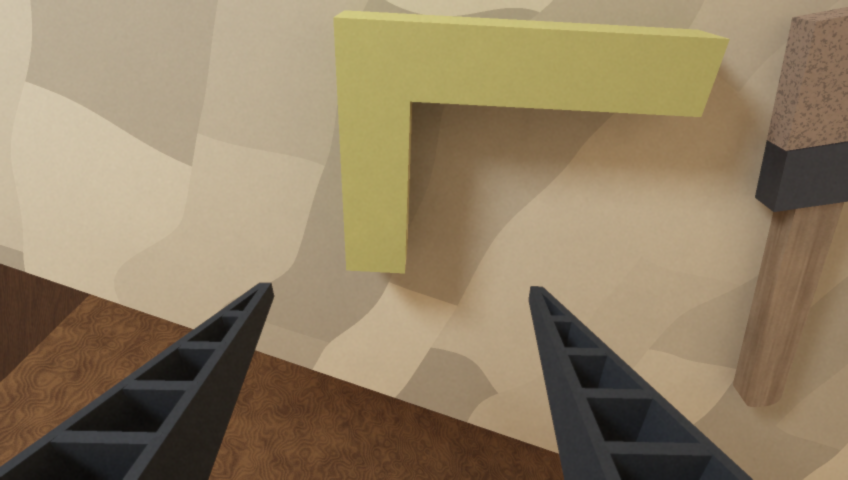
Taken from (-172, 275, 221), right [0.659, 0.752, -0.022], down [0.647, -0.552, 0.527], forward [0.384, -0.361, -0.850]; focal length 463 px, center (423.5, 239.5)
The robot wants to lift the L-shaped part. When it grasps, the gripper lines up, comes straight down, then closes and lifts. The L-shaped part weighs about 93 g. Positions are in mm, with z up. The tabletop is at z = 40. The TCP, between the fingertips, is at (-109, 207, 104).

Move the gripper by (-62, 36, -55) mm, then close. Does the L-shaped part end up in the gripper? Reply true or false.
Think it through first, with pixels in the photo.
Open fingertips: (244, 26) and (483, 27)
Their height above the table: 8 mm
Way in: a finger hits the L-shaped part at (486, 42).
Answer: false
